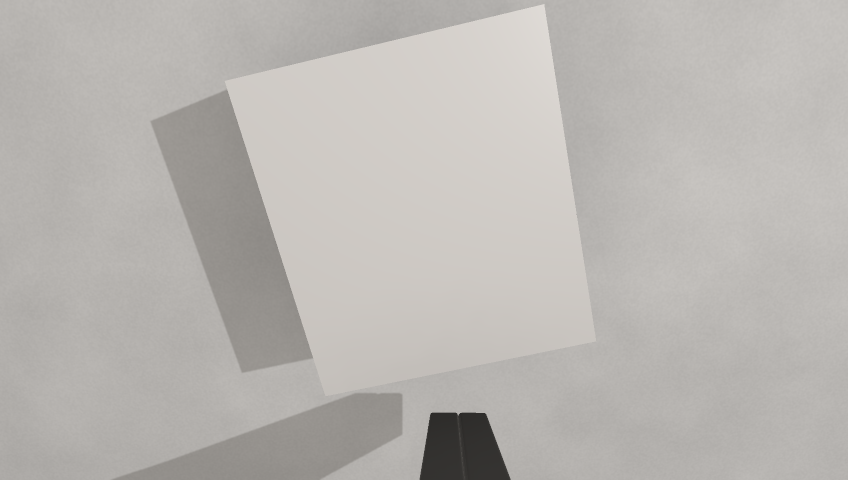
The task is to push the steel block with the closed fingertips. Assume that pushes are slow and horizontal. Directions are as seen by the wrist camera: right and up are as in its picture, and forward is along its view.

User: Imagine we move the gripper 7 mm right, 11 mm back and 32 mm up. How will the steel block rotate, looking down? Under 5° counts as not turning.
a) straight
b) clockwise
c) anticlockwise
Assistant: c

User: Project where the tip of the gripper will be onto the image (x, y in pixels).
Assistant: (489, 308)

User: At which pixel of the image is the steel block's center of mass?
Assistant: (423, 199)
